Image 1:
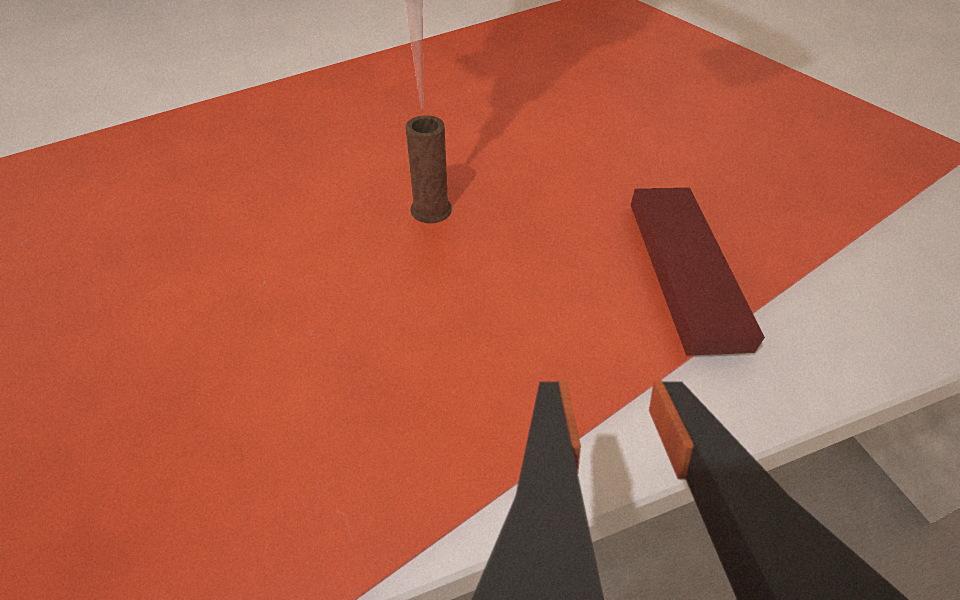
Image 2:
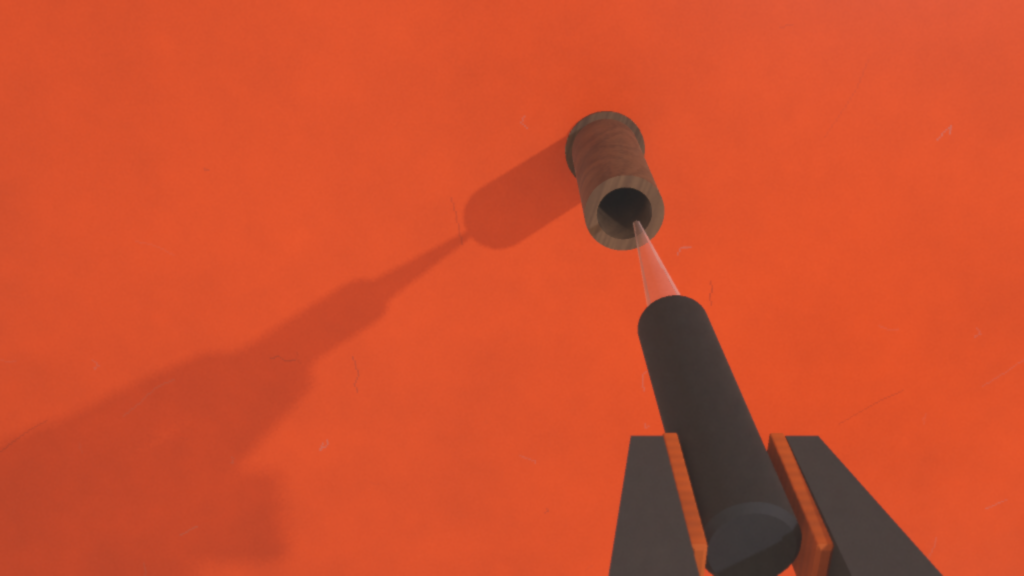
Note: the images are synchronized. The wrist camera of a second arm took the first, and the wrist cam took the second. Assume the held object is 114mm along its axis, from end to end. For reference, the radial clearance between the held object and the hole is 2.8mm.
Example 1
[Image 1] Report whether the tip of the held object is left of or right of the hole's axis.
left

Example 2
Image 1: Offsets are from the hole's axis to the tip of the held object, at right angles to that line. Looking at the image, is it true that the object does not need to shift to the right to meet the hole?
No

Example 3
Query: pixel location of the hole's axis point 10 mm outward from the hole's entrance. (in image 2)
(629, 228)

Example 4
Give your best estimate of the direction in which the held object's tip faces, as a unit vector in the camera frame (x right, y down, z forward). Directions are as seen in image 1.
[-0.01, 0.66, 0.75]

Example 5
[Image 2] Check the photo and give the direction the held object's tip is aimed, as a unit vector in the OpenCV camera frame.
[-0.01, -0.42, 0.91]

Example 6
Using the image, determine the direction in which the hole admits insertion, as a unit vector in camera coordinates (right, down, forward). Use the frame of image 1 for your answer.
[-0.02, 0.67, 0.75]

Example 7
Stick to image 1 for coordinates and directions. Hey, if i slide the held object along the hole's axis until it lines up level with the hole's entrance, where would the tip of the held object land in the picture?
(423, 127)

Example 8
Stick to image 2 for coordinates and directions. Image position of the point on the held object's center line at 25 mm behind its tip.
(651, 266)

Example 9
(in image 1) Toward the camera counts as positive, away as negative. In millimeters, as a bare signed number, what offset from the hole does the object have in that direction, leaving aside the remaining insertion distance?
2.1

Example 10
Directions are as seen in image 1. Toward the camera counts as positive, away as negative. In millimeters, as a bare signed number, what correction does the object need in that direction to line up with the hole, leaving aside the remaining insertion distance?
-2.1

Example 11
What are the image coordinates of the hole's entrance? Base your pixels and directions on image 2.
(624, 213)

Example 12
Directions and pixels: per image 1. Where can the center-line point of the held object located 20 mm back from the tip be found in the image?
(419, 68)

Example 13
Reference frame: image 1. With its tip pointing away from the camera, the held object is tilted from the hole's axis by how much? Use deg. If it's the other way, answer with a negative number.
0

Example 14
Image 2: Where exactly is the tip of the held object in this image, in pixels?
(636, 223)

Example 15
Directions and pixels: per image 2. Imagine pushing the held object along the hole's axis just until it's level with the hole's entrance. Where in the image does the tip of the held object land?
(631, 207)

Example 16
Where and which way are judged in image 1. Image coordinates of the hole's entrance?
(425, 125)

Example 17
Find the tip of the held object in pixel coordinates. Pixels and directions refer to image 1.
(422, 107)

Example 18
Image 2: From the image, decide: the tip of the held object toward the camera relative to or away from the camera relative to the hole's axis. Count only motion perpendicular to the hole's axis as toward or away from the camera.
toward

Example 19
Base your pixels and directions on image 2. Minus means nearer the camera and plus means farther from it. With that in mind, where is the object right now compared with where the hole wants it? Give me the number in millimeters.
-0.9 mm
